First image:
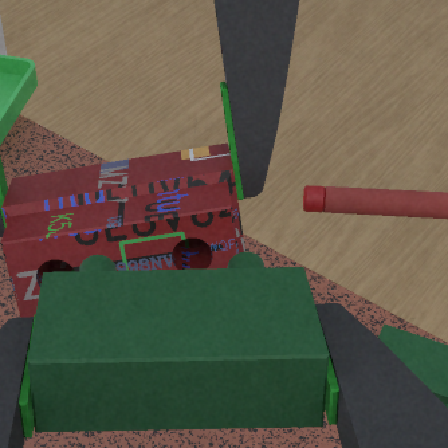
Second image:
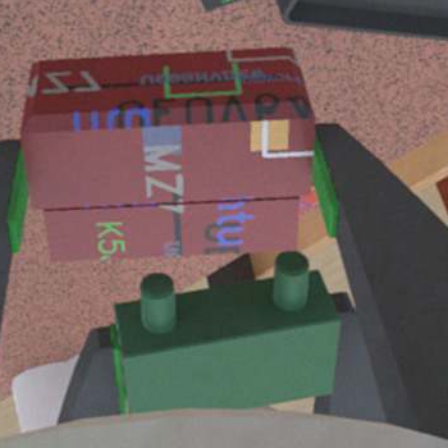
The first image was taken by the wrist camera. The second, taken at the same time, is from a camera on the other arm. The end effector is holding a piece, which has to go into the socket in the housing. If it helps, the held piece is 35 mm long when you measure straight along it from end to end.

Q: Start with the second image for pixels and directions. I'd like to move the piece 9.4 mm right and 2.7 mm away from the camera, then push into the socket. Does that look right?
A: No. That move goes the wrong way. Swing the piece's tail end 4 degrees towards the camera, pivoting on its leading end. Twist it 9 degrees counterclockwise, as seen from its tail end. Move the piece 9.4 mm left and 2.7 mm away from the camera. Then guide it straight in.
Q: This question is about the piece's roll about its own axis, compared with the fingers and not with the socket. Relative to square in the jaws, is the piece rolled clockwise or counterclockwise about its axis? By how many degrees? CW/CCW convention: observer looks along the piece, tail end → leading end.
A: Clockwise, 2 degrees
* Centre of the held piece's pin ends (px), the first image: [171, 267]
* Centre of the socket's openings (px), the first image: [123, 266]
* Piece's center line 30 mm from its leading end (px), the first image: [177, 372]
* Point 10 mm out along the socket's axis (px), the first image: [122, 292]
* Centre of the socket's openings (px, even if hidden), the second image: [171, 224]
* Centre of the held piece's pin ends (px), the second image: [225, 272]
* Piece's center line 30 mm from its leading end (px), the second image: [224, 370]
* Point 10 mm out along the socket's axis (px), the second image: [173, 264]
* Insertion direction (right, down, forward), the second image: [-0.06, -0.83, -0.55]
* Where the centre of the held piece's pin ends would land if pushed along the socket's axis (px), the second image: [224, 233]
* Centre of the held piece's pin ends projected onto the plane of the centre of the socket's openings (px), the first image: [170, 243]
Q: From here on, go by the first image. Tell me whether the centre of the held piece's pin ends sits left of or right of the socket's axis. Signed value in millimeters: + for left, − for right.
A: -8.5
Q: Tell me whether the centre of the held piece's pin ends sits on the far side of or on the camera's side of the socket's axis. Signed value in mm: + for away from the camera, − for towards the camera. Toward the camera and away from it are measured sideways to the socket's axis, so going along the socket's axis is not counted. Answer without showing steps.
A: -4.8
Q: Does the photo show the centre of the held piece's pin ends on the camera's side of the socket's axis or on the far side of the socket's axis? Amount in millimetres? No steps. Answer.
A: Camera's side, 4.8 mm
